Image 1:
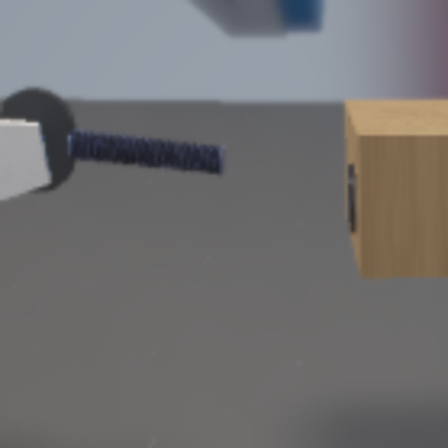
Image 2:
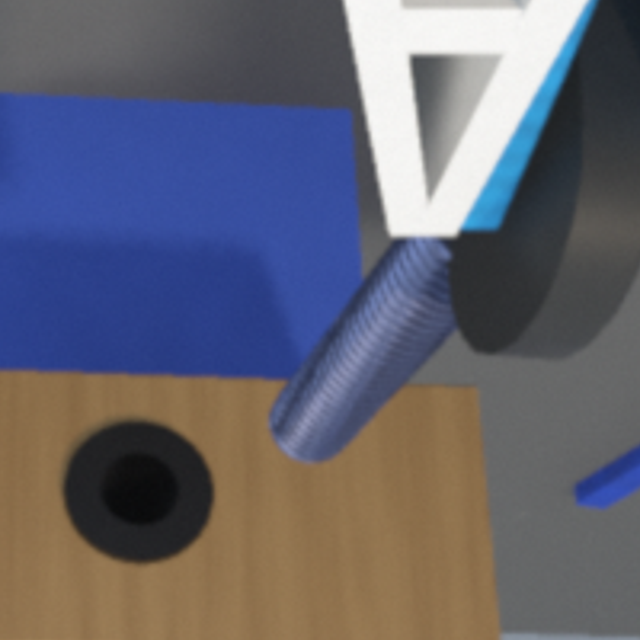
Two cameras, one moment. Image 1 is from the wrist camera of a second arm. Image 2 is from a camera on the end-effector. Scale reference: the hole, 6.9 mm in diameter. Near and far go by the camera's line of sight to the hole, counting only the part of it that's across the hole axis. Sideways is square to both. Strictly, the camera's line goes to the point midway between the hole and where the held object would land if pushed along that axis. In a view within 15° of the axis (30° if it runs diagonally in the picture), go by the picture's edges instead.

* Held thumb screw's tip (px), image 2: (308, 424)
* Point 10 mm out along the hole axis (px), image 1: (296, 199)
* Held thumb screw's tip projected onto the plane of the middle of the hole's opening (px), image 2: (244, 551)
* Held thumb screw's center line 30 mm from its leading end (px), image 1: (61, 143)
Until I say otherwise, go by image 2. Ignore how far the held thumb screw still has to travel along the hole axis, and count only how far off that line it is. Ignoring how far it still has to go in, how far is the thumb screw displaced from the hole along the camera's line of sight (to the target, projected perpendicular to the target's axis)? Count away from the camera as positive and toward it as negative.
-2.0 mm
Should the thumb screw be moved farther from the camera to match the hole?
Yes
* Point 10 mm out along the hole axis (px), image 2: (154, 436)
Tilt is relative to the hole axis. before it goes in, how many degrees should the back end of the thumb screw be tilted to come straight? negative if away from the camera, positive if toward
-4°
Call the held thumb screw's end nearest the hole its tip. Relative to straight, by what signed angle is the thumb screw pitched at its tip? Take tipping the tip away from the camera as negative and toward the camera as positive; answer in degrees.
-4°
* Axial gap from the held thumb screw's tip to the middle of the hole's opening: 23.7 mm
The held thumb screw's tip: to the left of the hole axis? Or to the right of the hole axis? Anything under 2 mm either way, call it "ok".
Right
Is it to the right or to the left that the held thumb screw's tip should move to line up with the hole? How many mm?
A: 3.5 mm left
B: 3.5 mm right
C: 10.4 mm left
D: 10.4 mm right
C
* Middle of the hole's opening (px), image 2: (139, 489)
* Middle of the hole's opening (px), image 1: (349, 198)
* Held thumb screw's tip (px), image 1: (222, 160)
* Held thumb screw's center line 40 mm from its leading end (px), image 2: (605, 73)
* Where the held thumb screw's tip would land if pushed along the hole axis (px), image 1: (346, 160)
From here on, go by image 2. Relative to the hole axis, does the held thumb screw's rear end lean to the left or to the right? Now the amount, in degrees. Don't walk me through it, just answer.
Right, 6 deg
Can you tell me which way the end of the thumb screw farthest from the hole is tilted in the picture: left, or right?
Right
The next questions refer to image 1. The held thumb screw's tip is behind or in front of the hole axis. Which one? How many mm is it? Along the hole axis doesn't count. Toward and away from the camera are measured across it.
Behind, 7.7 mm
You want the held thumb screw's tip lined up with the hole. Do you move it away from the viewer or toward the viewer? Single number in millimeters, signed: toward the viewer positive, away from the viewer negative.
+7.7
